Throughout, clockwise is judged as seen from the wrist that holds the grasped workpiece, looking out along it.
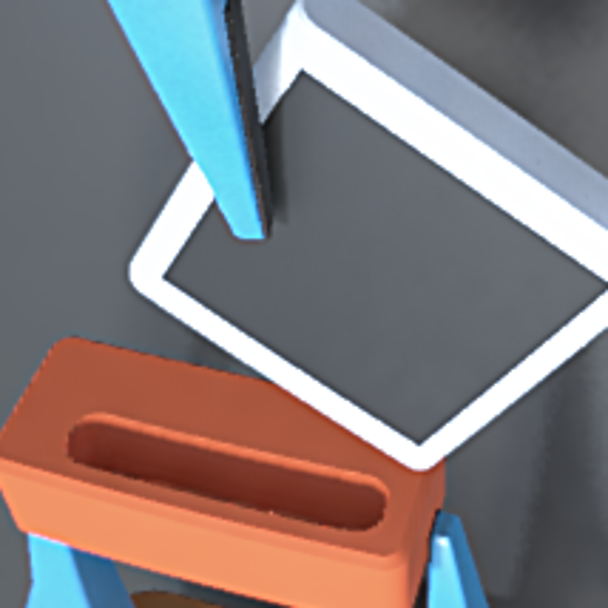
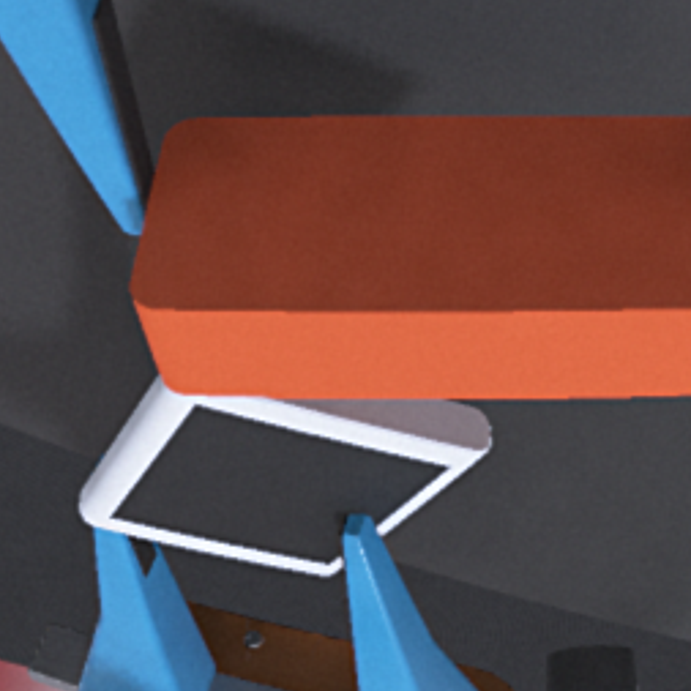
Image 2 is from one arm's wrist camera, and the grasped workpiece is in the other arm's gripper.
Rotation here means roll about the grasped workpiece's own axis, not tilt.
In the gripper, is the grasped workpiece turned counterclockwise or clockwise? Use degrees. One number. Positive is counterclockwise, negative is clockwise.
-19

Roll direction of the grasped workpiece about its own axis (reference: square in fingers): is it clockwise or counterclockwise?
clockwise
